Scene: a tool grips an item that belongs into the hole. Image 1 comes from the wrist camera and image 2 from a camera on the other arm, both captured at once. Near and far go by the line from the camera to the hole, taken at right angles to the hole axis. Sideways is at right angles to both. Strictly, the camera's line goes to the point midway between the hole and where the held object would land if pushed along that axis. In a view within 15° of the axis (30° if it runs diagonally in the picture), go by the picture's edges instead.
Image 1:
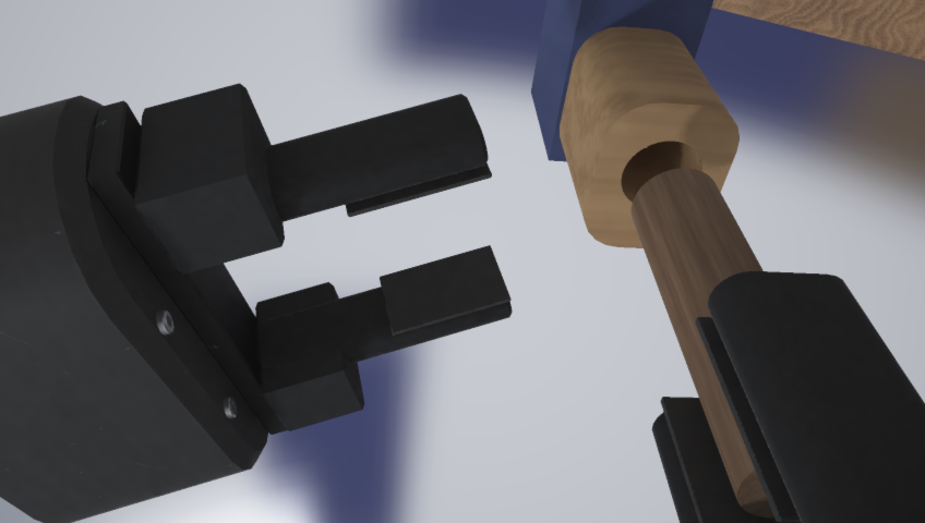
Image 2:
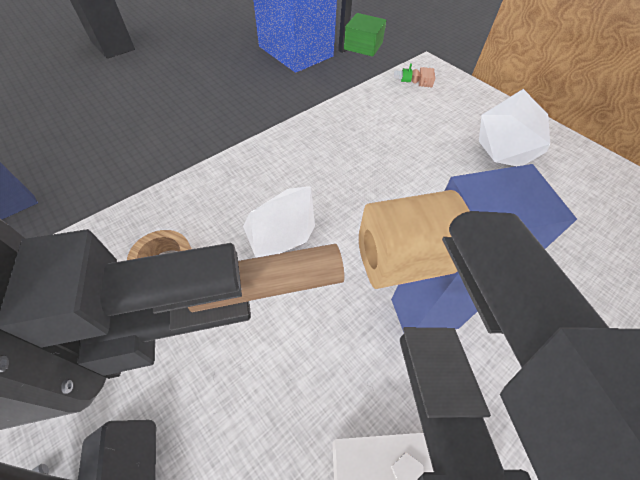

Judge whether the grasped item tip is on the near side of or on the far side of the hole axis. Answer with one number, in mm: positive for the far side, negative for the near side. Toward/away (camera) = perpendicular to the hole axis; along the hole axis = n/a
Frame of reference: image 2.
1.5
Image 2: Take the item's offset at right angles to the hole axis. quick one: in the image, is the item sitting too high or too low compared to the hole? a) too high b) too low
b
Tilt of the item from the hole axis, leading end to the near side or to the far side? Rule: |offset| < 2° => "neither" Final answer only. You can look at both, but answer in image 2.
neither
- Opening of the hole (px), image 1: x=661, y=175
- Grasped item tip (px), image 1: x=674, y=204
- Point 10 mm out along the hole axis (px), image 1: x=674, y=203
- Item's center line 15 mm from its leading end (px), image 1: x=697, y=254
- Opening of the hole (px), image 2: x=370, y=249
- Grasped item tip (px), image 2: x=338, y=262
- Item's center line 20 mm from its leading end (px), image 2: x=292, y=271
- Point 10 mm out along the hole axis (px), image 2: x=347, y=253
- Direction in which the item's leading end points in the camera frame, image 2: [0.97, -0.17, 0.15]
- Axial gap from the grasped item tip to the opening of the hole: 14.2 mm
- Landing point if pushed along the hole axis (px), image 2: x=370, y=256
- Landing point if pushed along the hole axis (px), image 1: x=656, y=163
